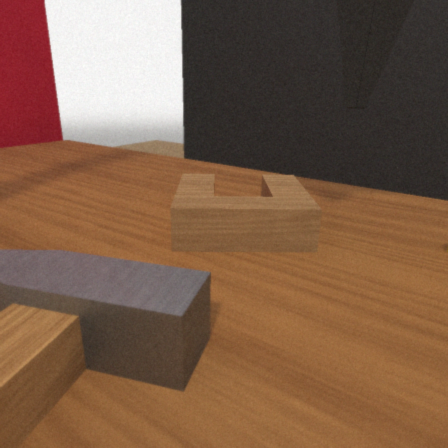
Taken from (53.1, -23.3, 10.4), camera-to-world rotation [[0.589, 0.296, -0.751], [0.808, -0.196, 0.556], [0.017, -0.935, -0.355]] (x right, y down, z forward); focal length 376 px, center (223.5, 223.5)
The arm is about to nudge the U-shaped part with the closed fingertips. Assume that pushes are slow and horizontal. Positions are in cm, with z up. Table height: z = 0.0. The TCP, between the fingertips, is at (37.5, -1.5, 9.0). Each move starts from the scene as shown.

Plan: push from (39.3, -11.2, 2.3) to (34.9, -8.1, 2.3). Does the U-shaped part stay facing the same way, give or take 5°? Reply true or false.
true

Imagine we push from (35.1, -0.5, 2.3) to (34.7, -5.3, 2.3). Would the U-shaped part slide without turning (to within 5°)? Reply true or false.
false

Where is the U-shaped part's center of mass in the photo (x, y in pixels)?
(241, 210)

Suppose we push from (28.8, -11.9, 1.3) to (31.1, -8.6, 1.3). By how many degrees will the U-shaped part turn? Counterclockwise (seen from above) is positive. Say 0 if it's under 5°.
0

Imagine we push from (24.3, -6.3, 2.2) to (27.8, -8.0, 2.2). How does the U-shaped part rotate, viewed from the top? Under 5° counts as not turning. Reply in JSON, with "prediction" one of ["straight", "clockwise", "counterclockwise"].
{"prediction": "counterclockwise"}

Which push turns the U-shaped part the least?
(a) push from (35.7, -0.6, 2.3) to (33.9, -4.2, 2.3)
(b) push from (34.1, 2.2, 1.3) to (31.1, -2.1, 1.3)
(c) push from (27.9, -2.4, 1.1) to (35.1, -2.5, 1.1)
(a)

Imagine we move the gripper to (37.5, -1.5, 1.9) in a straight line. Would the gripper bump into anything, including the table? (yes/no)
no

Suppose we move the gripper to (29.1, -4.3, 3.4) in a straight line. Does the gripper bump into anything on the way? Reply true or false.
false
